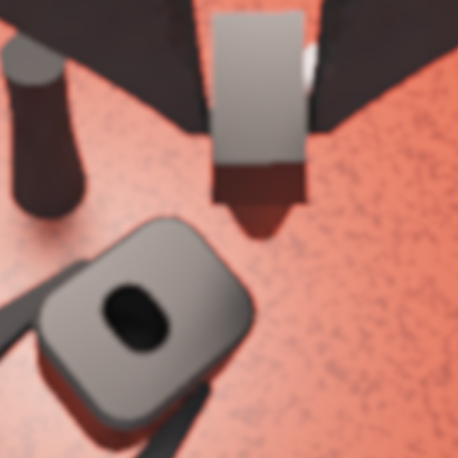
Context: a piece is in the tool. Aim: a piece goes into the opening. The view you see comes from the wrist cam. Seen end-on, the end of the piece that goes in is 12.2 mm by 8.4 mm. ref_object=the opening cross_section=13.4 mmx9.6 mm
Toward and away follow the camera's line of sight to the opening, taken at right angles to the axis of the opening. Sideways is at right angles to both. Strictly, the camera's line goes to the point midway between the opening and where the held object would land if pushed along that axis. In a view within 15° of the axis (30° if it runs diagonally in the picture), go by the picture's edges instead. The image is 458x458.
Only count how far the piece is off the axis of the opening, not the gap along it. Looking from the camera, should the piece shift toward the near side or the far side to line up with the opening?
Near side
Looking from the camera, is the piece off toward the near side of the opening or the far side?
Far side
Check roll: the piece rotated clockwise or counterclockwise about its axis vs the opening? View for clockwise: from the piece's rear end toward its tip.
clockwise
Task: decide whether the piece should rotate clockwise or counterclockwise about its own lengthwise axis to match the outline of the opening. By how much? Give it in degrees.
counterclockwise, 41°
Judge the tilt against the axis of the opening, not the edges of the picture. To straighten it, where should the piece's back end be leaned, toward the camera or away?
It should be leaned away from the camera.
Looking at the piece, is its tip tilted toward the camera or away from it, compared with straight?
away
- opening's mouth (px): (135, 317)
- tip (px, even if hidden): (259, 209)
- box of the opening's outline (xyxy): [100, 282, 171, 354]
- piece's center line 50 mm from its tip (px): (258, 124)
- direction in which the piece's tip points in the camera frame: [0.01, 0.28, 0.96]
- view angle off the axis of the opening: 16°
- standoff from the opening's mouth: 2 mm
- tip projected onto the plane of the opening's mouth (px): (258, 212)
